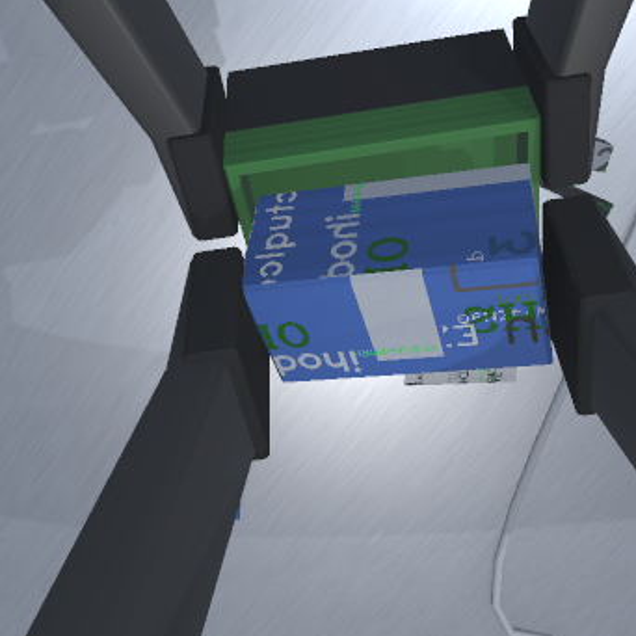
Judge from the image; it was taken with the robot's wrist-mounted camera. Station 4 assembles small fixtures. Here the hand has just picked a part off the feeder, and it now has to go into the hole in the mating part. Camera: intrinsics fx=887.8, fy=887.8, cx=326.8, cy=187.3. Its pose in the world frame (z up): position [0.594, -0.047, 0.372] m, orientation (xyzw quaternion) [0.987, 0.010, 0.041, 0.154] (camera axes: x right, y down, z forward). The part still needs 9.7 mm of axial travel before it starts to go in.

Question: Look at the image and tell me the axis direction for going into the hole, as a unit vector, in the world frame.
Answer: [0.00, 0.39, -0.92]

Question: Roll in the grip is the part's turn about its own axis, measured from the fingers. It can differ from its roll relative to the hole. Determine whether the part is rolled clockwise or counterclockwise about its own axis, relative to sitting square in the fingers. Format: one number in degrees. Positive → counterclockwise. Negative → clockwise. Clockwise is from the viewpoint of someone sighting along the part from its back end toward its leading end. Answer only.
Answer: 6

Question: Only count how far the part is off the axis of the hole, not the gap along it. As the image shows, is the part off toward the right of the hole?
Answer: Yes

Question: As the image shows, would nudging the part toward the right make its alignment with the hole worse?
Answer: Yes

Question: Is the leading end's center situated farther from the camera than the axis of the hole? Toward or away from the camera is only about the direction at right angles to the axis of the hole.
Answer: No

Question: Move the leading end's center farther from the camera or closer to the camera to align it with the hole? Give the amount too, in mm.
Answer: Farther, 5.8 mm

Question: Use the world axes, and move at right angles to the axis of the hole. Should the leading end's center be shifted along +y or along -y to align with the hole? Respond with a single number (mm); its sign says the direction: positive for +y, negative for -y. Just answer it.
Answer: -5.6

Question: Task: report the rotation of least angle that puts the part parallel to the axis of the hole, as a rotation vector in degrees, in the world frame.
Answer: [-2, 9, 4]

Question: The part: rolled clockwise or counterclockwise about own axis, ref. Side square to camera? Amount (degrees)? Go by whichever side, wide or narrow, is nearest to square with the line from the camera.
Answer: Counterclockwise, 14°

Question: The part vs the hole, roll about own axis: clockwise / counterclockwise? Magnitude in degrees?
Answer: Counterclockwise, 6°

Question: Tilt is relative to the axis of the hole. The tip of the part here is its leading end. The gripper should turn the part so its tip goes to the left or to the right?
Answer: So the tip goes to the left.
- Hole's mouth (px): (390, 216)
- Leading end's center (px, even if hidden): (403, 229)
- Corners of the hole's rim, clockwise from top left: (238, 175), (528, 131), (528, 254), (270, 291)
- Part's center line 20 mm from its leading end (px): (397, 321)
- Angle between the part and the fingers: 10°
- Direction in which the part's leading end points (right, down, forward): [0.11, -0.67, 0.74]
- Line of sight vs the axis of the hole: 43°
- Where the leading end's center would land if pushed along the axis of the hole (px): (396, 191)
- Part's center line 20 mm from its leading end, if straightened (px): (420, 319)
